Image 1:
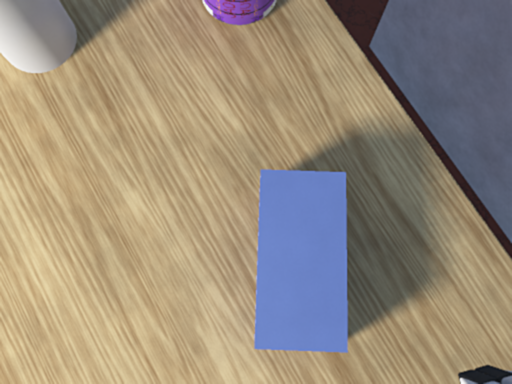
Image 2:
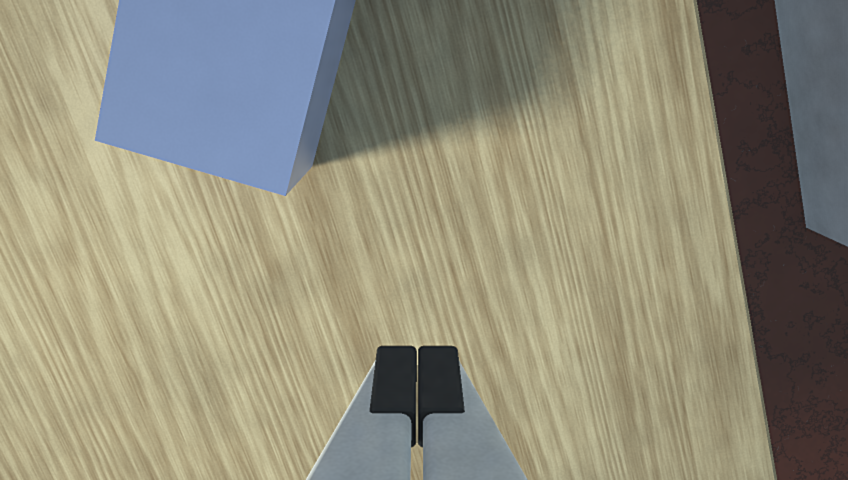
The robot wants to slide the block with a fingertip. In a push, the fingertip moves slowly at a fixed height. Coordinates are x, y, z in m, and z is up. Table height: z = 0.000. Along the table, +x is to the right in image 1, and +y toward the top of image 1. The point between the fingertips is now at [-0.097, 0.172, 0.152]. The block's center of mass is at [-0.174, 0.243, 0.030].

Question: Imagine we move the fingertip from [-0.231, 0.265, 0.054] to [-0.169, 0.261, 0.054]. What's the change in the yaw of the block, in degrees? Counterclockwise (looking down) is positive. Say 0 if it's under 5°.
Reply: -29
